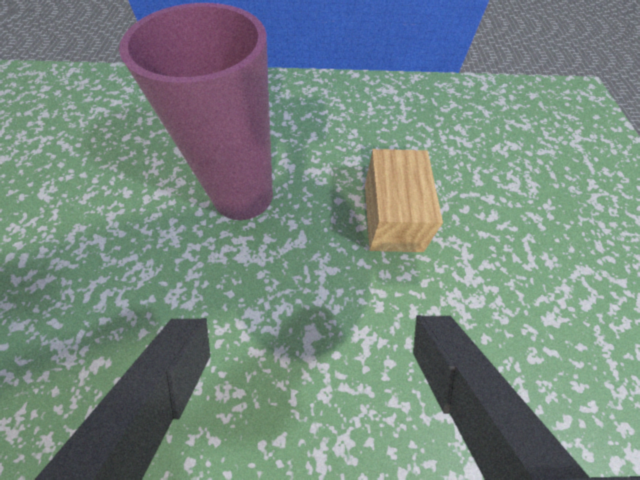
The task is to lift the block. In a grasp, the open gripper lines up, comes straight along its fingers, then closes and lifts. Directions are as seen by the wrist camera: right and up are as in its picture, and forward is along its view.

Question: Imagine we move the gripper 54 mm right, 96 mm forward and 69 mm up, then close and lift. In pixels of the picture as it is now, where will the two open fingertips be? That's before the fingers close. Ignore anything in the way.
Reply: (333, 197) and (450, 196)

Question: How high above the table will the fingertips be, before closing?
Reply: 9 mm

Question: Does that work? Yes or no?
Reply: Yes

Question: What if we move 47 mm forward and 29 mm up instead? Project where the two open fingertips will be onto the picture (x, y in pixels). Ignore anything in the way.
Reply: (238, 258) and (389, 256)

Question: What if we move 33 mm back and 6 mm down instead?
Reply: (170, 390) and (446, 385)

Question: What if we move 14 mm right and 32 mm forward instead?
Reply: (259, 317) and (422, 315)

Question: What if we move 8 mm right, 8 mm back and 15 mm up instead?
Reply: (224, 304) and (441, 301)

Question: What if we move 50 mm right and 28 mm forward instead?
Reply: (330, 319) and (497, 317)

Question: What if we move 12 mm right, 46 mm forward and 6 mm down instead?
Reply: (261, 322) and (411, 320)
